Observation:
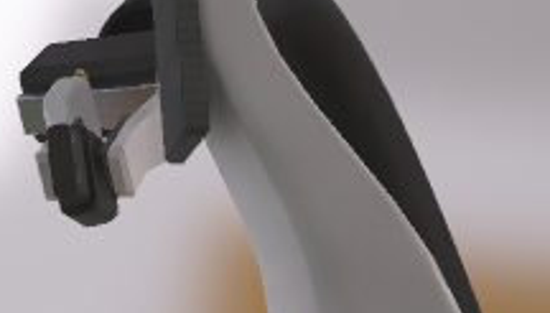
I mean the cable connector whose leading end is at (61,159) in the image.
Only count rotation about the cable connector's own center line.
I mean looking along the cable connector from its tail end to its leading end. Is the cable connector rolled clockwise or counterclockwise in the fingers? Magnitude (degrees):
clockwise, 10°
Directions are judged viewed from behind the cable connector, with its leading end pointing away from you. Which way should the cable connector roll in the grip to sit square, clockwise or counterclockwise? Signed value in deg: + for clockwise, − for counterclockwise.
-10
